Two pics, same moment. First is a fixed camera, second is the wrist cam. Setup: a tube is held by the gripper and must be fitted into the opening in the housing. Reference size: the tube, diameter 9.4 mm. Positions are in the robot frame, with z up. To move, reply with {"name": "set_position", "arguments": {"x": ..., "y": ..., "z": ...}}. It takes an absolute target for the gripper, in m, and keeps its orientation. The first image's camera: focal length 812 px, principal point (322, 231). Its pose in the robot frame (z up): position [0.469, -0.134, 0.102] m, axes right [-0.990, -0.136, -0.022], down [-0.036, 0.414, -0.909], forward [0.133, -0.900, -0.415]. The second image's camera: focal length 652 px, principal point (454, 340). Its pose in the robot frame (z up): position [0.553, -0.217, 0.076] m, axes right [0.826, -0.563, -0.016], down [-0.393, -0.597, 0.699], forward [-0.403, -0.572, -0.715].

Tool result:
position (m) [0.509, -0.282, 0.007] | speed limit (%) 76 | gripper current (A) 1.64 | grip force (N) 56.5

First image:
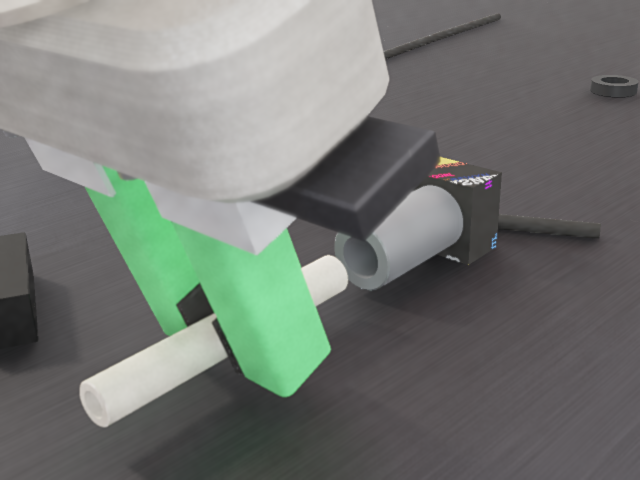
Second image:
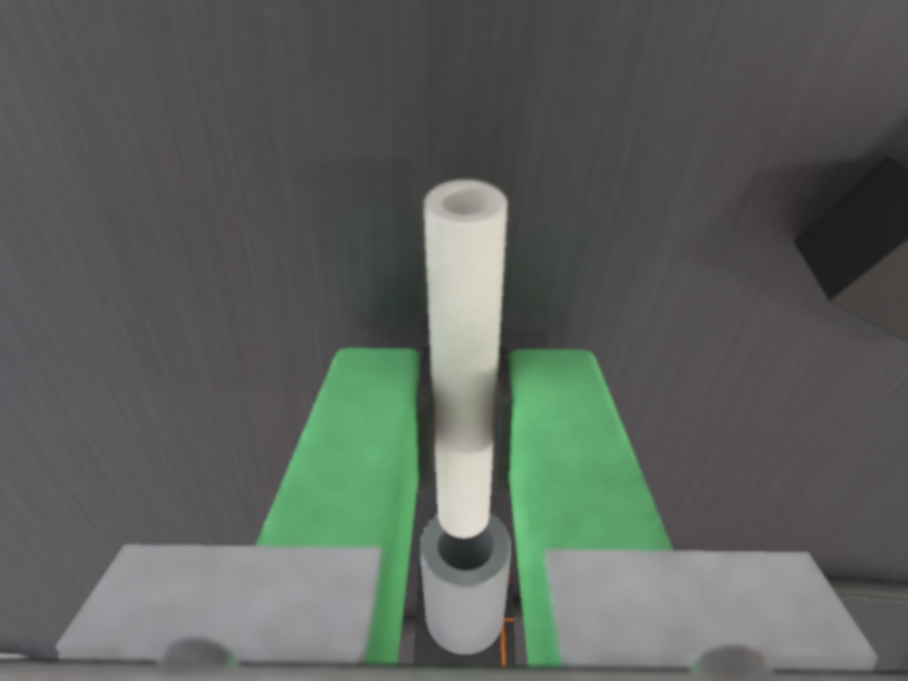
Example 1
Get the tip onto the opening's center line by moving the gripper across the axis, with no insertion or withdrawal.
{"name": "set_position", "arguments": {"x": 0.509, "y": -0.282, "z": 0.007}}
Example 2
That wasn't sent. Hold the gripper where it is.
{"name": "set_position", "arguments": {"x": 0.509, "y": -0.282, "z": 0.007}}
